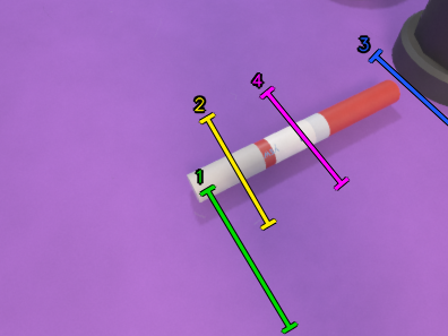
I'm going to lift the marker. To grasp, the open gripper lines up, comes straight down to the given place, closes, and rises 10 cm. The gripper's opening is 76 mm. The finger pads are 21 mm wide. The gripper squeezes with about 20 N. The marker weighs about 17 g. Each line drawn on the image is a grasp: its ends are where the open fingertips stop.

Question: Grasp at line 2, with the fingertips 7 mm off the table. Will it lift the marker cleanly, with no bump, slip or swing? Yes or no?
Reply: Yes
